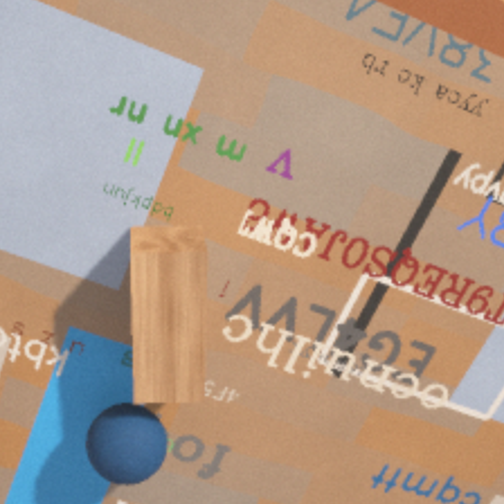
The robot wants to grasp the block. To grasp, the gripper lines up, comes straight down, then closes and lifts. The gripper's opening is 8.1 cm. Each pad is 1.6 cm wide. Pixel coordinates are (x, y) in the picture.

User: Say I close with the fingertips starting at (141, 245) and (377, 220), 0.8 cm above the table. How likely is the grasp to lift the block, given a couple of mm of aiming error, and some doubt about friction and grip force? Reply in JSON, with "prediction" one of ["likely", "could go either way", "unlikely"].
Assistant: {"prediction": "unlikely"}
